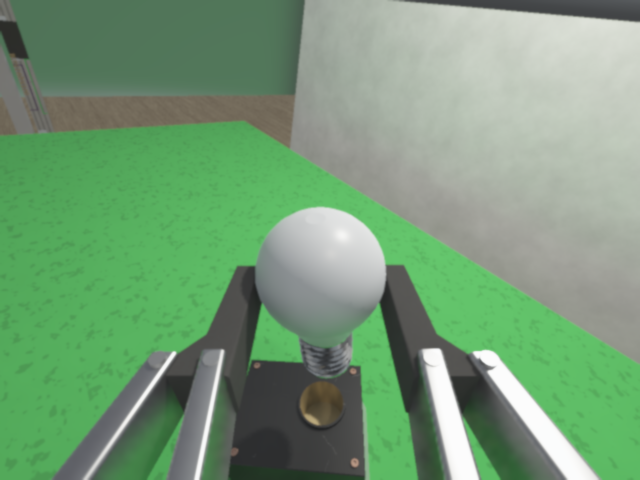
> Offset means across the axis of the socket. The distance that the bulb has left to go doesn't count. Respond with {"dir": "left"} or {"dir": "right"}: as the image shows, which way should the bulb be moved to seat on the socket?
{"dir": "left"}
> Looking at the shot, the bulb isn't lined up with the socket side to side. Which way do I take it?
Left
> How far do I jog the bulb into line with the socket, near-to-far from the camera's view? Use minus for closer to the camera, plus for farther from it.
+5.1 mm
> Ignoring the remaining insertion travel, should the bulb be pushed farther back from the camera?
Yes.
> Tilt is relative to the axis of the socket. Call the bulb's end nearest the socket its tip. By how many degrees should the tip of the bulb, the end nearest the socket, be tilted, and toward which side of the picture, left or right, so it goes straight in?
2° to the left
